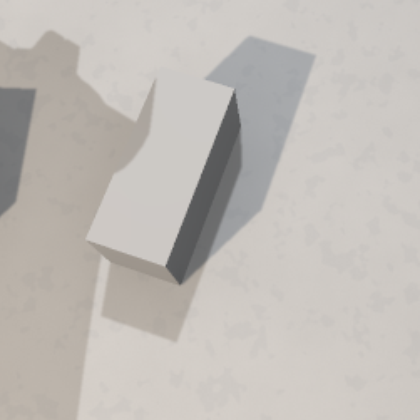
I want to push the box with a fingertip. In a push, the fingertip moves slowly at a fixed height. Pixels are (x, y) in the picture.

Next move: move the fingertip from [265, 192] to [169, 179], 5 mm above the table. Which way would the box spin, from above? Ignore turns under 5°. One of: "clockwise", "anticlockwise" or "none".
anticlockwise
